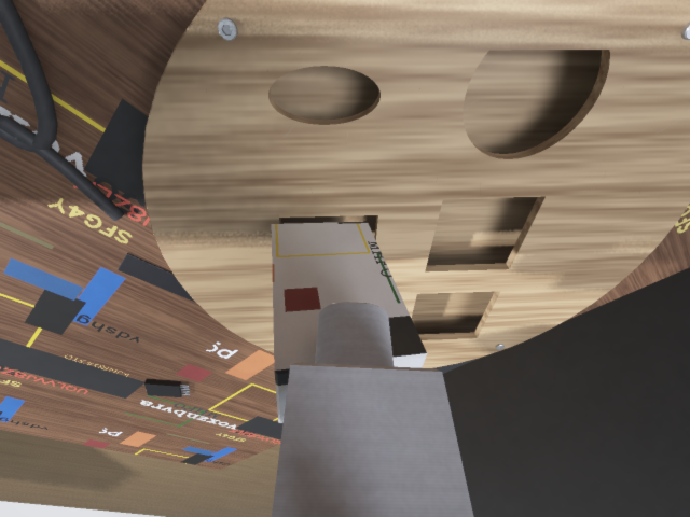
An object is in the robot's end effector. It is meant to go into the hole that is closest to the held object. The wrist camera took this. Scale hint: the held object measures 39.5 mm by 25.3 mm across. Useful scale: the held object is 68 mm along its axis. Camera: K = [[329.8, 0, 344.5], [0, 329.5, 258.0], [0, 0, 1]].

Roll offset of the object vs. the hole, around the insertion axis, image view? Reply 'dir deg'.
cw 5

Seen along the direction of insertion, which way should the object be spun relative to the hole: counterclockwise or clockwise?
It should be spun counterclockwise.

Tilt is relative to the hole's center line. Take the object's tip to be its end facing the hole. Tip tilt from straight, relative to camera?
6° away from the camera.

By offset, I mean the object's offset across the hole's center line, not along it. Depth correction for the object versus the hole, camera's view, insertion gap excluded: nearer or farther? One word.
farther

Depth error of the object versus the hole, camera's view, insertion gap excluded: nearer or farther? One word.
nearer

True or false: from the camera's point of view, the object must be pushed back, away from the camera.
True

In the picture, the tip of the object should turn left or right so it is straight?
right

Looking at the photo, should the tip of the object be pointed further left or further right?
It should be pointed further right.

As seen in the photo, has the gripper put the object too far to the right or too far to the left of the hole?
It has put it too far to the left.

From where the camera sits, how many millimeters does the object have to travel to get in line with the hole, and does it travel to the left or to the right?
4.6 mm, to the right
